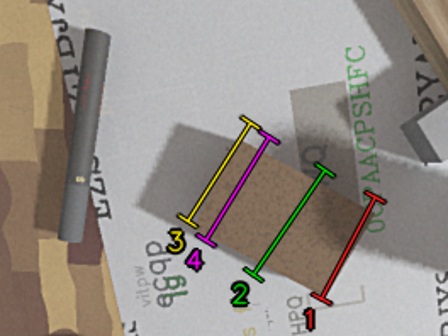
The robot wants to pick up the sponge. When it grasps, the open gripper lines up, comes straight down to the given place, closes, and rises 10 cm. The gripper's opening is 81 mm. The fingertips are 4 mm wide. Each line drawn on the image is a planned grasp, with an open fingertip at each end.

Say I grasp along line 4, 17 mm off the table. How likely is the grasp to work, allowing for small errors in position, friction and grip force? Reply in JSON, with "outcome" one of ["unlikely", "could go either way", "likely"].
{"outcome": "likely"}
